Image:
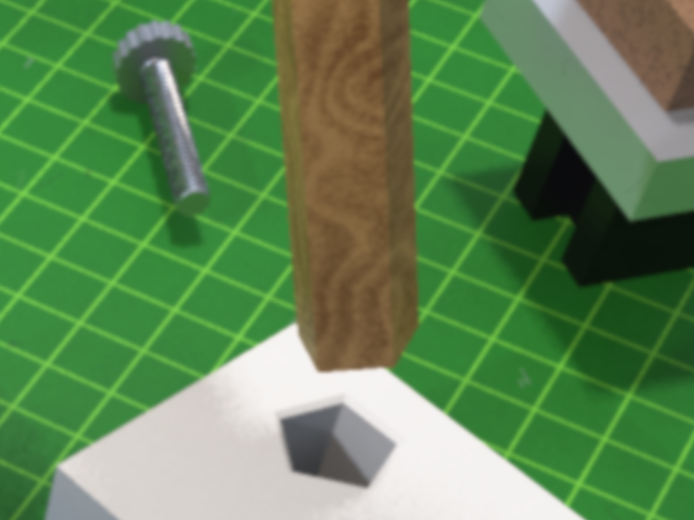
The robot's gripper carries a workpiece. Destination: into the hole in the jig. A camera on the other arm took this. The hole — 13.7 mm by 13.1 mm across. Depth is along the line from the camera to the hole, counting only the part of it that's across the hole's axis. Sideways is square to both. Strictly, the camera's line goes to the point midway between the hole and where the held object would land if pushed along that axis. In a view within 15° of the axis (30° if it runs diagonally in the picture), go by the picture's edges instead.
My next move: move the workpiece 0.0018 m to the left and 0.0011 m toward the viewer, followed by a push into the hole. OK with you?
No. That move goes the wrong way. Swing the workpiece's back end 19 degrees to the right and 4 degrees toward the viewer, pivoting on its lower end. Turn it 4 degrees clockwise, as seen from its back end. Move the workpiece 0.0018 m to the right and 0.0011 m toward the viewer. Then guide it straight in.
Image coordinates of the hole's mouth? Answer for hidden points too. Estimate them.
(338, 440)
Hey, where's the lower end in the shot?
(357, 341)
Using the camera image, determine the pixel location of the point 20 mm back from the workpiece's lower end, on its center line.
(348, 181)
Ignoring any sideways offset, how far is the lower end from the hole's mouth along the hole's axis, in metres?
0.0138 m
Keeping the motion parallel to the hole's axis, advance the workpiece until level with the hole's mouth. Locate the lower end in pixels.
(325, 429)
